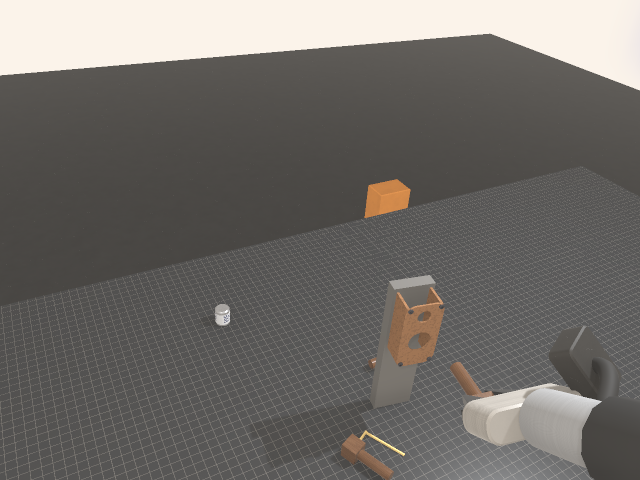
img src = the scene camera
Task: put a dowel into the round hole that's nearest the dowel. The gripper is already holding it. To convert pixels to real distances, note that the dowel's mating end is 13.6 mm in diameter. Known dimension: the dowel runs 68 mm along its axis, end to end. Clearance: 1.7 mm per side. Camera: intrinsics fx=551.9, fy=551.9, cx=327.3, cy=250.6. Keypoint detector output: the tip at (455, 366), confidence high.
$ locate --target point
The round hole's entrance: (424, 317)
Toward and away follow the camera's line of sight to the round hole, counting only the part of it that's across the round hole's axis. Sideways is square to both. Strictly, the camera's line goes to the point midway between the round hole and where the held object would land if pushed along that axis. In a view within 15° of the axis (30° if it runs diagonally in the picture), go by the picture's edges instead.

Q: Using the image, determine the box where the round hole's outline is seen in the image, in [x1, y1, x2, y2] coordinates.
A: [417, 311, 431, 322]
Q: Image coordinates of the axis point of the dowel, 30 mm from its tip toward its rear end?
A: (470, 387)
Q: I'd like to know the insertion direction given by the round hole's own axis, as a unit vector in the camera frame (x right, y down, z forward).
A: [-0.30, -0.57, 0.77]
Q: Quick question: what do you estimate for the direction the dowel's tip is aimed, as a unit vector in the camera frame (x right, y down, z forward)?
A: [-0.31, -0.55, 0.78]
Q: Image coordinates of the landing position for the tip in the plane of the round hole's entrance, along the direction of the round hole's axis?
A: (423, 317)
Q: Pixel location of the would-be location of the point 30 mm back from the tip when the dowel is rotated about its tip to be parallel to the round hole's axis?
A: (469, 388)
